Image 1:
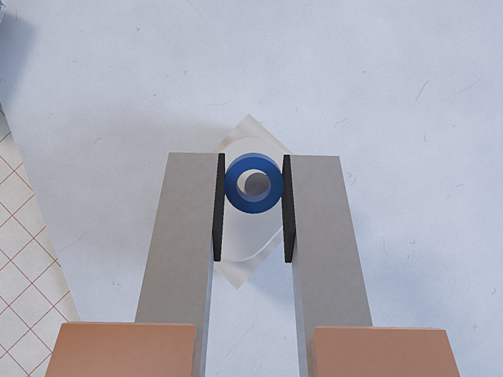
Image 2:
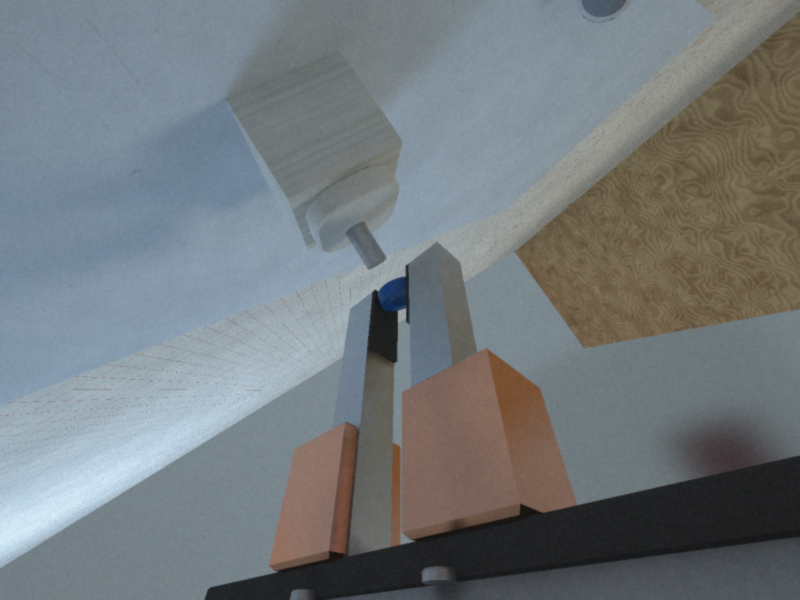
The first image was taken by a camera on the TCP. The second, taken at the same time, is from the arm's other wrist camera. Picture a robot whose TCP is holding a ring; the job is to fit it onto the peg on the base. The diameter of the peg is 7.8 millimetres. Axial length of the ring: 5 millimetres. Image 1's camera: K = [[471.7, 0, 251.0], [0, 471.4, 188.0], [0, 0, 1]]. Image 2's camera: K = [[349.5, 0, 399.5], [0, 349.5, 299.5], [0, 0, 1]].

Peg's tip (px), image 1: (258, 186)
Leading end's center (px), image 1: (253, 180)
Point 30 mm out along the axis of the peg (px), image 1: (265, 170)
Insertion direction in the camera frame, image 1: [-0.04, 0.11, 0.99]
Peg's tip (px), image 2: (377, 263)
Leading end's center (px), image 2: (398, 287)
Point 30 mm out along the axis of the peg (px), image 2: (423, 337)
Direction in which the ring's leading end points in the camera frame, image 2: [-0.32, -0.85, 0.41]
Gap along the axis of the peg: 11.2 mm
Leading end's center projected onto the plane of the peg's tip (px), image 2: (381, 260)
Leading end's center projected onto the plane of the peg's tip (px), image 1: (251, 185)
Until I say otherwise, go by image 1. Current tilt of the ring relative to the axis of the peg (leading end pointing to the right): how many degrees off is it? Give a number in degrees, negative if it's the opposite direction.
1.5
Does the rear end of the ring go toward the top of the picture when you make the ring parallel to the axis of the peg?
Yes
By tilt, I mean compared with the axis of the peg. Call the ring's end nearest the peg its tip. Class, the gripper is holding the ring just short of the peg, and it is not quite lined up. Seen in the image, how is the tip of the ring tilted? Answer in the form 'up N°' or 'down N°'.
up 23.4°
